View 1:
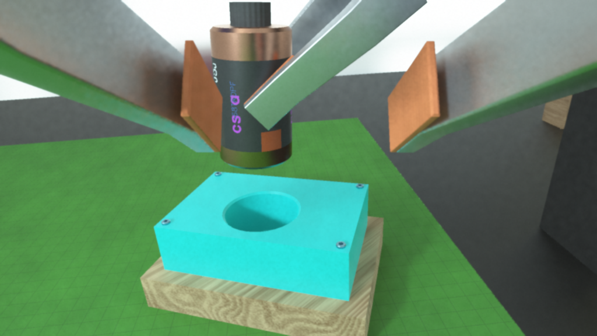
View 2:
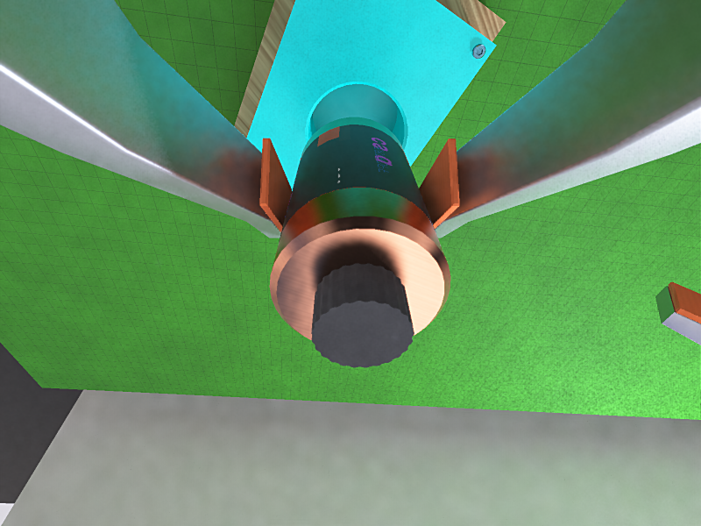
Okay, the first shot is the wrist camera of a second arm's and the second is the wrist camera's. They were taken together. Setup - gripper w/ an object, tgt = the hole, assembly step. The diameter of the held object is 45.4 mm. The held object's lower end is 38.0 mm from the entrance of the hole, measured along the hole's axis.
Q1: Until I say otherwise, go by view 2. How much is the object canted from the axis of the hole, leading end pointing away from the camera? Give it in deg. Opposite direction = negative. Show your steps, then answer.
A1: Leading end at (353, 170)
50 mm back along its center line: (356, 235)
If it were straight, that would be at (356, 243)
The difference has a component of 7.4 px toward the camera
At about 2.48 px/mm, that's 7.4 / 2.48 = 3.0 mm
Its rear end leans asin(3.0 / 50) = 3° that way, so its leading end points away from the camera
Final answer: 3
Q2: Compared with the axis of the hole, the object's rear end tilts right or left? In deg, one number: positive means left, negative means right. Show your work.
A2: Leading end at (353, 170)
50 mm back along its center line: (356, 235)
If it were straight, that would be at (356, 243)
The difference has a component of 1.1 px right
At about 3.16 px/mm, that's 1.1 / 3.16 = 0.3 mm
Its rear end leans asin(0.3 / 50) = 0° that way
Final answer: 0
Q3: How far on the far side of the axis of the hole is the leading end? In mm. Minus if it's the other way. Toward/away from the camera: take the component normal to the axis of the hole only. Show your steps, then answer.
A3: View 2: leading end at (353, 170), hole at (356, 137)
View 1: leading end at (256, 156), hole at (261, 209)
Let g be the gap along the axis, d the offset away from view 2's camera, and s the offset to the right in view 2
s ≈ -2.5 mm
In view 2 it looks 13.5 mm out along the axis: 0.37 g + 0.93 d + 0.02 s = 13.5
In view 1 it looks 34.1 mm out along the axis: 0.86 g - 0.07 d - 0.5 s = 34.1
Solving: g = 38.1 mm, d = -0.6 mm
Final answer: -0.6
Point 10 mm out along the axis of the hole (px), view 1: (260, 196)
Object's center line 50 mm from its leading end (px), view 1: (253, 76)
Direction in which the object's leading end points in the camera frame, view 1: [0.00, 0.91, 0.42]
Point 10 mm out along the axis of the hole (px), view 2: (357, 144)
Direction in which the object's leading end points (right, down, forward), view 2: [-0.01, -0.61, 0.80]
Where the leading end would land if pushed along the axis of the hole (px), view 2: (351, 136)
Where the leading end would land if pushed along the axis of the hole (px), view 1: (262, 207)
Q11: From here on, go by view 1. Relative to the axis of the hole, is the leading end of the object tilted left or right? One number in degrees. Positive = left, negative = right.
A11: 3
